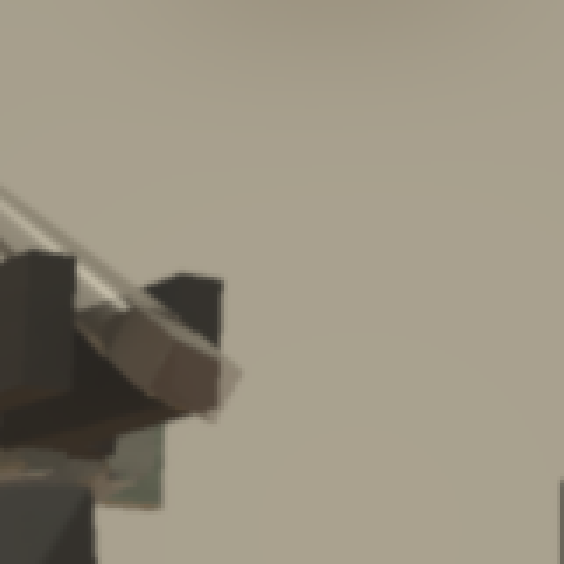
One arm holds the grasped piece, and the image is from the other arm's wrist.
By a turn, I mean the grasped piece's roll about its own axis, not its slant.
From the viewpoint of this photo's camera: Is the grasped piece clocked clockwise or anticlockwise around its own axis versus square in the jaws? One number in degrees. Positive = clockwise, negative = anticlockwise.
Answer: 16

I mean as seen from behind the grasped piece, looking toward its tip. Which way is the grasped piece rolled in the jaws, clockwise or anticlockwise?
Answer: anticlockwise

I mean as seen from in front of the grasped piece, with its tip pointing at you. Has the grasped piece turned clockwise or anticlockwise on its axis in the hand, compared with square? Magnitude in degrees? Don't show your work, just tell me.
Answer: 16 degrees clockwise

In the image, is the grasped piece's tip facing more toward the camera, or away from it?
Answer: toward
